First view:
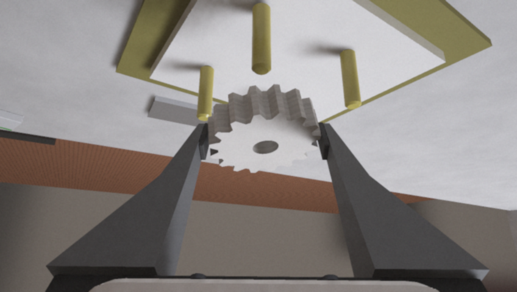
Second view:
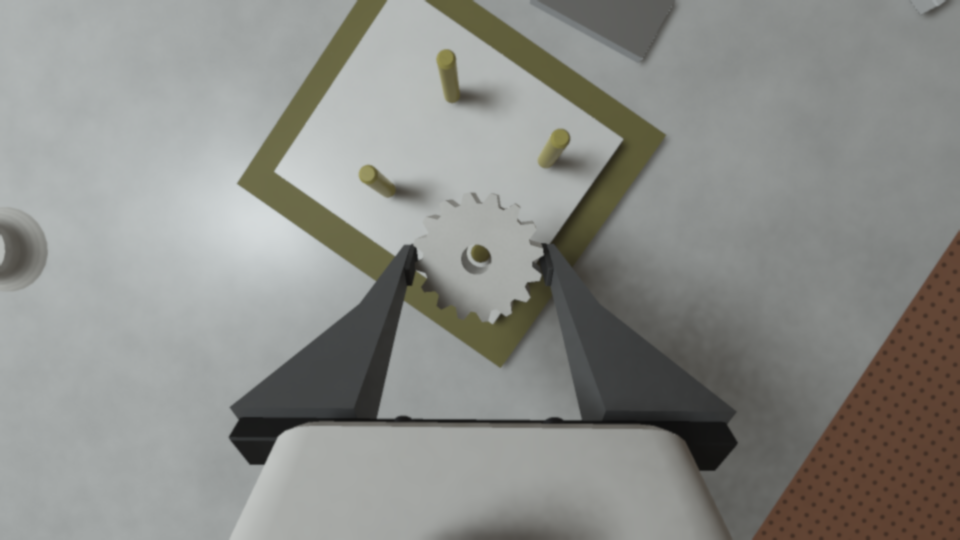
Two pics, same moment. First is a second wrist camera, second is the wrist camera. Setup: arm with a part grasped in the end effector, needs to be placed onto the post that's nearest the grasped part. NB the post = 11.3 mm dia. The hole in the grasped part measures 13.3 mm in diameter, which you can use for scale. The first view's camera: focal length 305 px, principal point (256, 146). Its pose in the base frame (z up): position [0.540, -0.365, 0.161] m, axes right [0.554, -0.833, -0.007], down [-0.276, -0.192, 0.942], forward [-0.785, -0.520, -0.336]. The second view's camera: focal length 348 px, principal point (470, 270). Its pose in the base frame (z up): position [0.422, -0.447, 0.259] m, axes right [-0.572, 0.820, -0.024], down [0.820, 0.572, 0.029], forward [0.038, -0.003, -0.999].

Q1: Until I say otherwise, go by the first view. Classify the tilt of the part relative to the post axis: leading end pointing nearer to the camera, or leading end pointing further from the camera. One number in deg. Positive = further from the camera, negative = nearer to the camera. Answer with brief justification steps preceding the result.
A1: If it were straight, the part would be seen about 66° from end-on
It's seen about 55° from end-on
Its back end leans 66 - 55 = 11° nearer to the camera, so its leading end points further from the camera
=> +11
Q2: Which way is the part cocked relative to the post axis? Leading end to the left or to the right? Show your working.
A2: Leading end at (261, 120)
10 mm back along its center line: (263, 136)
If it were straight, that would be at (261, 138)
The difference has a component of 2.4 px to the right
At about 1.94 px/mm, that's 2.4 / 1.94 = 1.2 mm
Its back end leans asin(1.2 / 10) = 7° that way, so its leading end points to the left
=> Left
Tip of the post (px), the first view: (261, 71)
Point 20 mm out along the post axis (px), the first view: (261, 102)
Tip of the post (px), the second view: (480, 252)
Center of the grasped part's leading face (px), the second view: (480, 253)
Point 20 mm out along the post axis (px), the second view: (480, 252)
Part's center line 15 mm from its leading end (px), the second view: (476, 258)
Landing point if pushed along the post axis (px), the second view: (480, 254)
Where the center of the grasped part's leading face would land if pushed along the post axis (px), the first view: (261, 70)
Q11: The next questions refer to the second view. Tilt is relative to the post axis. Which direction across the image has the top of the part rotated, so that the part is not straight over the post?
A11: Left
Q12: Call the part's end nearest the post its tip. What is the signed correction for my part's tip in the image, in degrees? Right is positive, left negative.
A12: -7°
